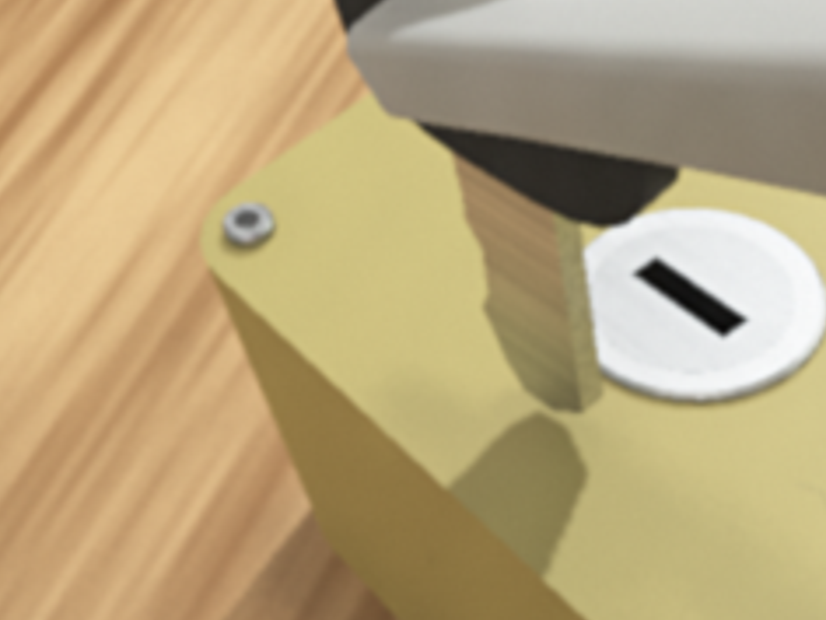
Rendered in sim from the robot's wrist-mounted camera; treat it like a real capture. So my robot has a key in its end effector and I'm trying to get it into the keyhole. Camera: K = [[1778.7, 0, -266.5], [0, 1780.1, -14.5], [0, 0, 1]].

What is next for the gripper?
Tilt the key's top 3° to the left and 3° away from the viewer, pivoting on its leading end. Turn it 6° clockwise, as seen from its top. Shift the key 11.7 mm to the right and 8.5 mm away from the viewer. Then push it straight in.

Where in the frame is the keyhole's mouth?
[689, 296]

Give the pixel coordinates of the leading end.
[548, 391]

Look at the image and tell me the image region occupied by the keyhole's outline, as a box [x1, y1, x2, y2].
[630, 255, 750, 339]

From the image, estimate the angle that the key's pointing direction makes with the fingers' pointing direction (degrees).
60°

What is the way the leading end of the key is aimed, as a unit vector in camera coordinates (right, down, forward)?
[0.37, 0.70, 0.61]

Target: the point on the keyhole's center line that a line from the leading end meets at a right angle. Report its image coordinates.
[687, 287]

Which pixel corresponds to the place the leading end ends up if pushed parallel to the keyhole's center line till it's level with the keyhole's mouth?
[551, 401]

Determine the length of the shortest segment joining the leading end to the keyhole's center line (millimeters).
14.4 mm
